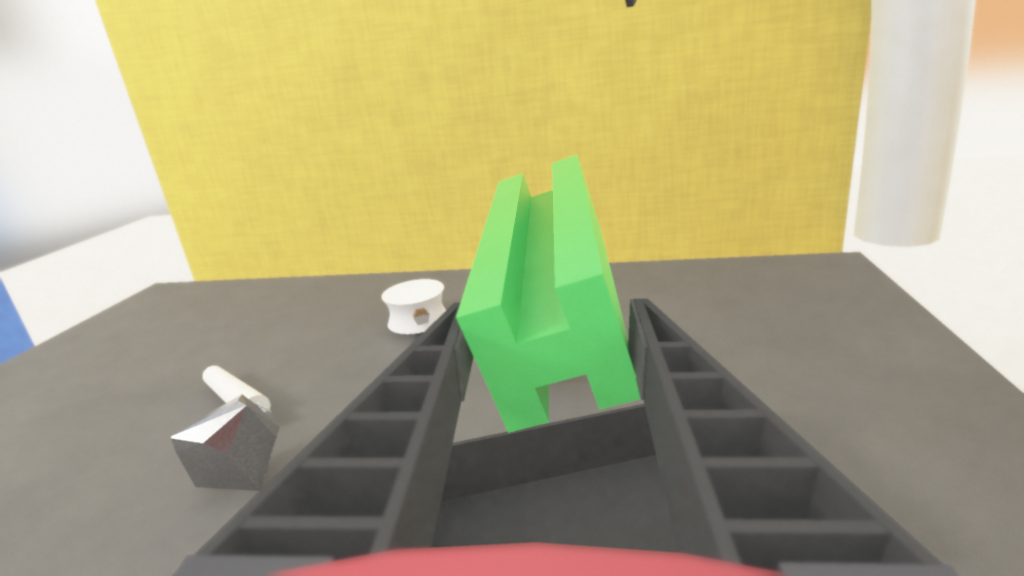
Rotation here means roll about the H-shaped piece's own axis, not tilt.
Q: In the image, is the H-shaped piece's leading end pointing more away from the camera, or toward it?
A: away
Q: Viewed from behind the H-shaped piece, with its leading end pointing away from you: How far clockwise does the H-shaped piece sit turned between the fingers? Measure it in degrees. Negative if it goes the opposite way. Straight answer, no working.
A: -17
